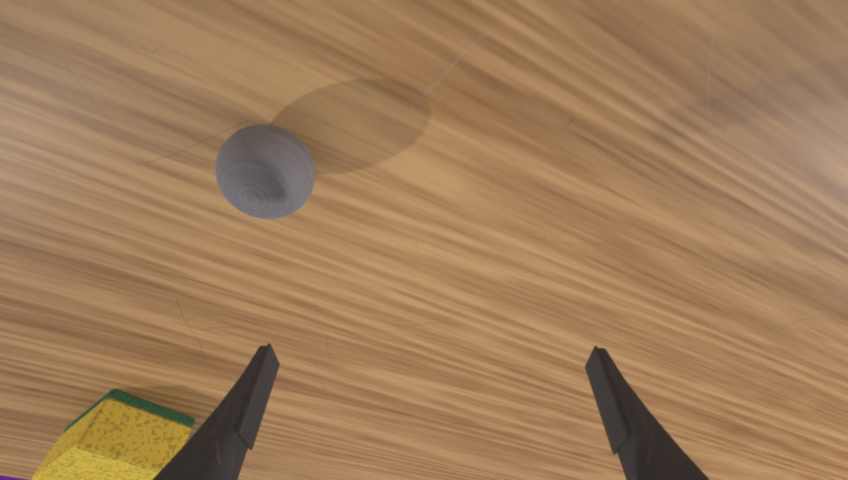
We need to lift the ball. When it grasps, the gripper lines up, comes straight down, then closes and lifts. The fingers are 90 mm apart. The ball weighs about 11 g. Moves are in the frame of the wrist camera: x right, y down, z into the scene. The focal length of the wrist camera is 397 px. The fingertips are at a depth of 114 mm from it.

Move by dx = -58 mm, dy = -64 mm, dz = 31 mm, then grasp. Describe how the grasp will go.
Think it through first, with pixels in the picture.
Open fingertips: (149, 154) and (393, 154)
Their height above the table: 8 mm
Way in: clear.
The fingers overlap it by 25 mm from their tips.
Width at the pads: 32 mm
Once gripped, the pads press on it head-on.
Weight: about 11 g
Center of mass: (267, 172), 3 mm horizontally from the middle of where it's gripped
The pads can hold that.
Answer: It's held firmly, and lifts cleanly.

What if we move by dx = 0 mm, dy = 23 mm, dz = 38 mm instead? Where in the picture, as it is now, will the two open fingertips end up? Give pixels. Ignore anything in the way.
(312, 384) and (548, 386)

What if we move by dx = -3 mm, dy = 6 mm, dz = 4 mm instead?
(268, 369) and (571, 371)

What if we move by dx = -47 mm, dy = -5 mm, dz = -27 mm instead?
(21, 365) and (425, 368)
